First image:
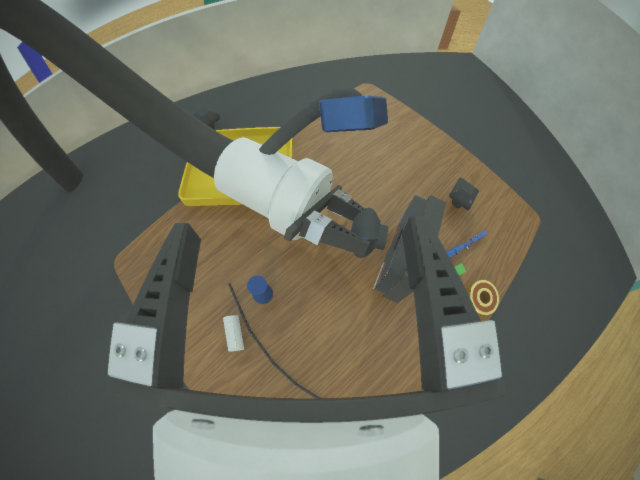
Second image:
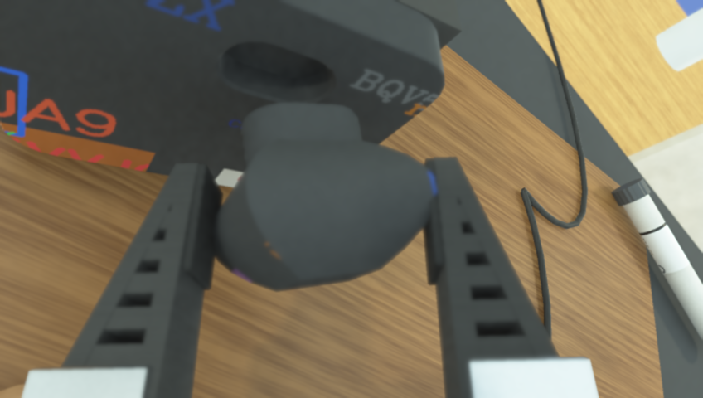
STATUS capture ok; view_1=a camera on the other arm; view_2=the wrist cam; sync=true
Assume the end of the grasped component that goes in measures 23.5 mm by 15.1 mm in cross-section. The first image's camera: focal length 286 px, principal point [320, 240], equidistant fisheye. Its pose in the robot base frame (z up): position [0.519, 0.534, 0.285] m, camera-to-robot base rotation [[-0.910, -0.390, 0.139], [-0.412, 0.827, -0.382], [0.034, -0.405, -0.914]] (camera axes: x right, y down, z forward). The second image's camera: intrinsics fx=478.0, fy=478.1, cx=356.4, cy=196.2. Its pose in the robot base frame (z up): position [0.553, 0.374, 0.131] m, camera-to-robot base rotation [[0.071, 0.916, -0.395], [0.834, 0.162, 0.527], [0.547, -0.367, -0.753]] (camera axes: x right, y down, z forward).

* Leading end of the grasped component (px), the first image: [386, 237]
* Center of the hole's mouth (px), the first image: [397, 240]
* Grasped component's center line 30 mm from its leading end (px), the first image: [353, 230]
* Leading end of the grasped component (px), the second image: [300, 120]
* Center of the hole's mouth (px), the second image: [278, 76]
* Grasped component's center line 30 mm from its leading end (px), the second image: [325, 270]
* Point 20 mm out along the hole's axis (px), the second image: [278, 161]
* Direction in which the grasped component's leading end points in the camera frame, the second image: [-0.18, -0.95, 0.25]
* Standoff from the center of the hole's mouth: 11.3 mm
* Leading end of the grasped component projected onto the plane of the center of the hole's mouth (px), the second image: [299, 74]
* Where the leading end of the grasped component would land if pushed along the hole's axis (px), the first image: [397, 242]

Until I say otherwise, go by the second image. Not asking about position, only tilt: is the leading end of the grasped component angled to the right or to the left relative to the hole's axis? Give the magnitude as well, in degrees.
Left, 7 degrees

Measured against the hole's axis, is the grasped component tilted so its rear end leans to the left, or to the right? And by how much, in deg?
Right, 7 degrees

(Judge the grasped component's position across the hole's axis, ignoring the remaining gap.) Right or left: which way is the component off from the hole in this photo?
It's off to the right.

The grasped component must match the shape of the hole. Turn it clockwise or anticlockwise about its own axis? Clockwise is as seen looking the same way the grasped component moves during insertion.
Clockwise

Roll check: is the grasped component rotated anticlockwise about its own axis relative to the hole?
Yes

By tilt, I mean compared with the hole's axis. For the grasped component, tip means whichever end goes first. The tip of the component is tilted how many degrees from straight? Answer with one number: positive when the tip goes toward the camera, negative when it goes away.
+8°

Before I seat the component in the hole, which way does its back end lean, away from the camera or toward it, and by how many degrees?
Away from the camera, by 8 degrees.

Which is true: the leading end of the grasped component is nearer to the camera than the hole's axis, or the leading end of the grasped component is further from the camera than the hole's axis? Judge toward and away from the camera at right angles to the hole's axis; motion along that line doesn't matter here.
Nearer

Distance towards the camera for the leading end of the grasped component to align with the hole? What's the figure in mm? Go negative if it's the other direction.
-1.0

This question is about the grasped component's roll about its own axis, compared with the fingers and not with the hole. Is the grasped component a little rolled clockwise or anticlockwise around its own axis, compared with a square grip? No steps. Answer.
Clockwise

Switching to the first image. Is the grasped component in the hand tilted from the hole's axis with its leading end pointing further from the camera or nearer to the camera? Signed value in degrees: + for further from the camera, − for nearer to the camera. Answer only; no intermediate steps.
2

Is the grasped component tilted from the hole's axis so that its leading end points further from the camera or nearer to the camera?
Further

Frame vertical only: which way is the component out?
Toward the bottom

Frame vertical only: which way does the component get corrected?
Toward the top
